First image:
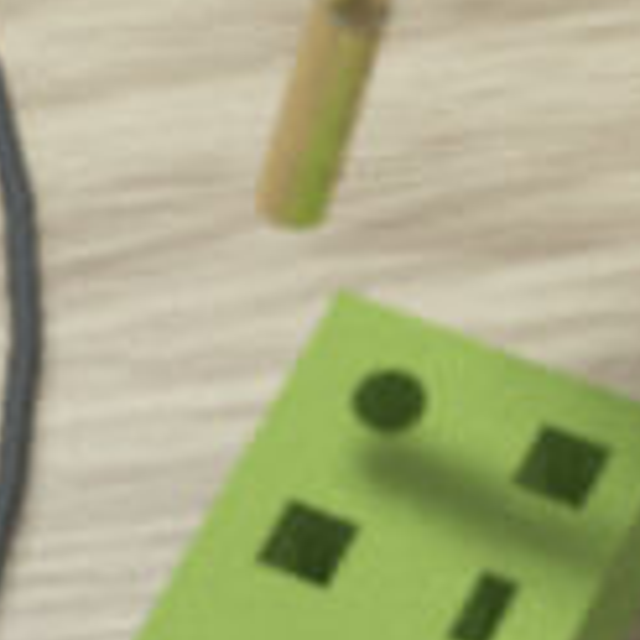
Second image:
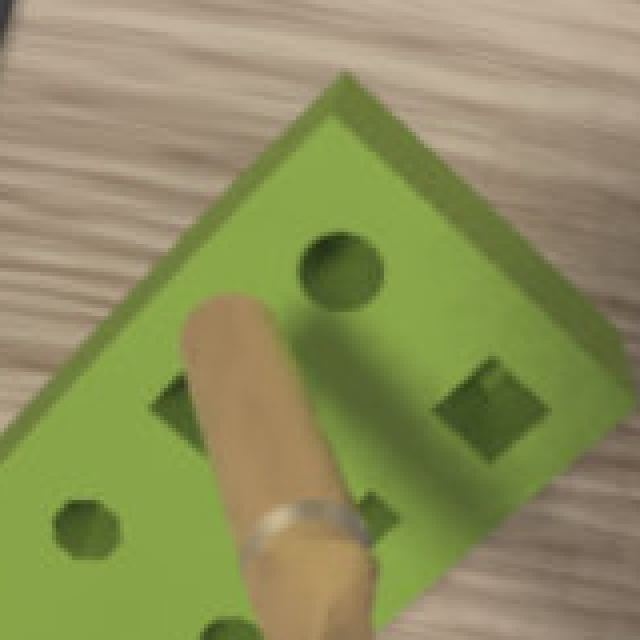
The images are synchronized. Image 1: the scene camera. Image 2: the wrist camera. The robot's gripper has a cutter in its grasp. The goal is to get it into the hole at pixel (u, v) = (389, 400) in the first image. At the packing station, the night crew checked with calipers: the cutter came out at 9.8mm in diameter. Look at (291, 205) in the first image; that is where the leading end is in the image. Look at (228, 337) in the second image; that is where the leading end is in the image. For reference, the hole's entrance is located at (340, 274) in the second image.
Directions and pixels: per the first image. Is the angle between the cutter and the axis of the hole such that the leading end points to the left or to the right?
left

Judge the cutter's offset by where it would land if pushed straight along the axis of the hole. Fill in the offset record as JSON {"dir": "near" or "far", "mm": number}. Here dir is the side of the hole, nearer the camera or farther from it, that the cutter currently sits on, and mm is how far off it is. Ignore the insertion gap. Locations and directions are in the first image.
{"dir": "far", "mm": 6}

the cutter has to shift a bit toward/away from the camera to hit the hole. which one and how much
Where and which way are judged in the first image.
toward, 6 mm

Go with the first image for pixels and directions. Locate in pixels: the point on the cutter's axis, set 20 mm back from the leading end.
(320, 110)

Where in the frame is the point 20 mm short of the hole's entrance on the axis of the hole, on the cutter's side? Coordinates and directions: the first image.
(380, 318)

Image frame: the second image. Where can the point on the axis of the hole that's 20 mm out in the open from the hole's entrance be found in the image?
(329, 335)

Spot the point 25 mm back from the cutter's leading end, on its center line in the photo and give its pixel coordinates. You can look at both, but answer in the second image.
(270, 455)

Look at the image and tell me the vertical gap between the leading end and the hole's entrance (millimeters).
40

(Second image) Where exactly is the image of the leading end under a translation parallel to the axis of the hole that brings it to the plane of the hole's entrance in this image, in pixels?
(270, 213)

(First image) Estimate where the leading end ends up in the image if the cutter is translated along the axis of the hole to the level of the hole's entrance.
(313, 372)

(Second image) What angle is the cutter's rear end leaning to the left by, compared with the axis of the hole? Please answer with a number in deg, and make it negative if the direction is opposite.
-15

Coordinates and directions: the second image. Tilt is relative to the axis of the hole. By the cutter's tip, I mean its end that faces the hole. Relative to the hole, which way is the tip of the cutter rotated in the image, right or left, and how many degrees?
Left, 15 degrees
